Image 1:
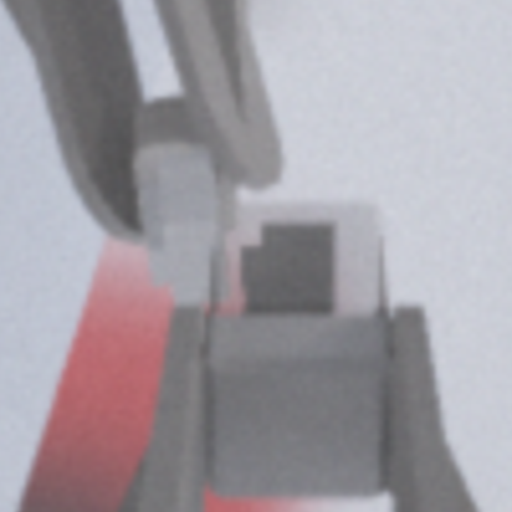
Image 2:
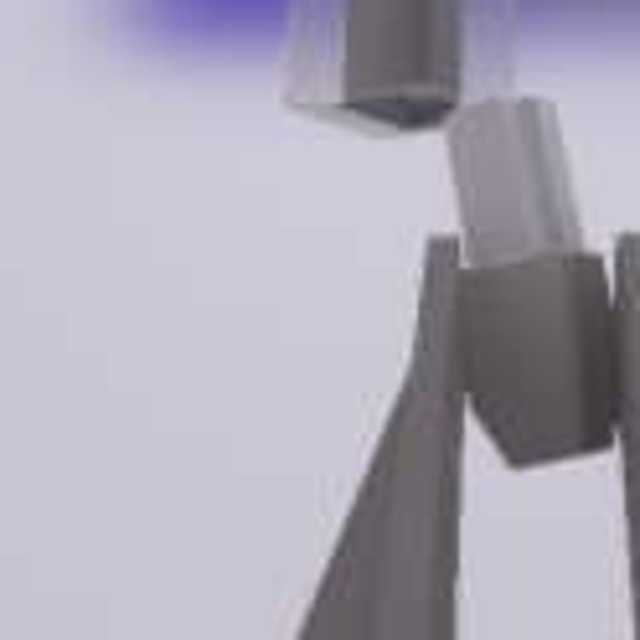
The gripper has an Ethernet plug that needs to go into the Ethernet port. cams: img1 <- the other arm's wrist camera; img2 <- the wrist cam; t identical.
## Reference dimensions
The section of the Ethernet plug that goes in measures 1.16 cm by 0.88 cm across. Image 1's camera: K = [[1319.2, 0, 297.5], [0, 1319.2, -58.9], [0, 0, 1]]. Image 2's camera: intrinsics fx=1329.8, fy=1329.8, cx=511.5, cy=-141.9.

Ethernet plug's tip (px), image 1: [197, 262]
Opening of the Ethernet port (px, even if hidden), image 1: [297, 270]
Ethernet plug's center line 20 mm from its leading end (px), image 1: [185, 172]
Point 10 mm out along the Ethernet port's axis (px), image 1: [297, 213]
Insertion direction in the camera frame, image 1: [0.00, 0.45, -0.89]
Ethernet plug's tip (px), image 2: [496, 112]
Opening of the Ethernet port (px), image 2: [403, 113]
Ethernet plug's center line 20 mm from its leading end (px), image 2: [535, 315]
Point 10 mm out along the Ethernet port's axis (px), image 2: [400, 209]
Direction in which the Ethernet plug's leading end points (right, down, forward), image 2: [-0.19, -0.90, 0.40]
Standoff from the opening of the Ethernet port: 1.4 mm
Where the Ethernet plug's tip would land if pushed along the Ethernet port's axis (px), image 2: [496, 98]
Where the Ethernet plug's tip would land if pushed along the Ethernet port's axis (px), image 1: [196, 271]
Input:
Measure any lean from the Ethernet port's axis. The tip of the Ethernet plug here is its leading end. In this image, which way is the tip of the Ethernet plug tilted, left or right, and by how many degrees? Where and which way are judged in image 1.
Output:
Right, 8.3 degrees
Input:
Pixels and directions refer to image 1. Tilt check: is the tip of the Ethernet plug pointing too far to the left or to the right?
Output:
right
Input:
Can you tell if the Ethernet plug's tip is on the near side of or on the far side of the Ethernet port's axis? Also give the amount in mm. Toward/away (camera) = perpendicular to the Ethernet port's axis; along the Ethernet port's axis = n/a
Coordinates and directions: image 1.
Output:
0.8 mm to the far side
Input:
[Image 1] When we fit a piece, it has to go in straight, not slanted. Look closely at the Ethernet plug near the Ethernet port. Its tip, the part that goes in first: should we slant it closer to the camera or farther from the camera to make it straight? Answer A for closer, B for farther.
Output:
B
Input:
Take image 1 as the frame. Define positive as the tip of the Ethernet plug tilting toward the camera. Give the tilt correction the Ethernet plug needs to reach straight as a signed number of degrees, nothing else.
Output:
-6.4
